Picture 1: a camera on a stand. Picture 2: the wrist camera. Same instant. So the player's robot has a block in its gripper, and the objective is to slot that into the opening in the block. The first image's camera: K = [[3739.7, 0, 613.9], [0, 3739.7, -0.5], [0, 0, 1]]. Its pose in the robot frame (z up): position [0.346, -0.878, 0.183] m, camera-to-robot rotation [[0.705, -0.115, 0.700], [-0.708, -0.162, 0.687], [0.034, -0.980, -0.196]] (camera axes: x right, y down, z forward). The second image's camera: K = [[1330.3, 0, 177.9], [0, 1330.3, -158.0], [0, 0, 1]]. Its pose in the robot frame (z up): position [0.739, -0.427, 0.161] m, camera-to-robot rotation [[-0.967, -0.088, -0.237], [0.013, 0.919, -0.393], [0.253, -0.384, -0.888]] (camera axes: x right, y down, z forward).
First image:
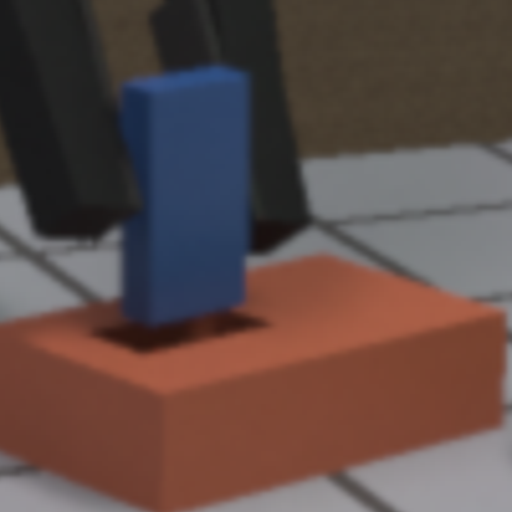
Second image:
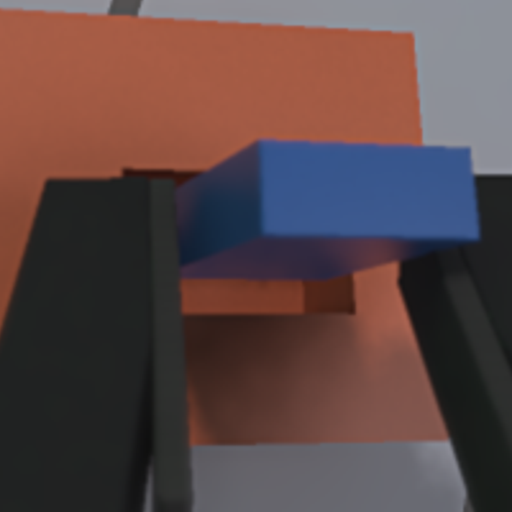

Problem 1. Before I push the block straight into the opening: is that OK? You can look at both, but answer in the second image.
Yes. It's lined up and straight, so slide it straight in.
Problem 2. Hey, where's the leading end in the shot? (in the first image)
(183, 310)
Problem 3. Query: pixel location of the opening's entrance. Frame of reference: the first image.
(180, 329)
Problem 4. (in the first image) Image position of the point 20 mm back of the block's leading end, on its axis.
(184, 184)
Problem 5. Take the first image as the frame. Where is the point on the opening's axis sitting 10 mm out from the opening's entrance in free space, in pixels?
(181, 266)
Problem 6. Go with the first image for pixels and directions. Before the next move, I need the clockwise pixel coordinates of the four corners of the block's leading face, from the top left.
(119, 315), (215, 294), (246, 305), (150, 326)
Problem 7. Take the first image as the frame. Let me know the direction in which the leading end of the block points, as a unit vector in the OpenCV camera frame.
[-0.03, 0.98, 0.20]
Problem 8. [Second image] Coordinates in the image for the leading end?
(237, 242)
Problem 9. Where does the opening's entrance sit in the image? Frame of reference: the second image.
(238, 241)
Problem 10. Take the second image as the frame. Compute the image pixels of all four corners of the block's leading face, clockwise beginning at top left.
(151, 203), (319, 207), (323, 280), (151, 278)
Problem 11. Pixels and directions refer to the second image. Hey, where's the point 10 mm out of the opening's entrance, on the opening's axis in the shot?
(267, 229)
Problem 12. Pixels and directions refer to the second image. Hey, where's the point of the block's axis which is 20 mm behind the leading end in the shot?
(301, 217)
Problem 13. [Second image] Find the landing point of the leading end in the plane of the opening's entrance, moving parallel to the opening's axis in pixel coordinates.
(230, 245)
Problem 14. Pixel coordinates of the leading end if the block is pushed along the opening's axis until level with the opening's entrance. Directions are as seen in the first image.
(183, 327)
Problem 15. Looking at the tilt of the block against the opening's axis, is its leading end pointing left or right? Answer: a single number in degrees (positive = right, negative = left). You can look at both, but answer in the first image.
0
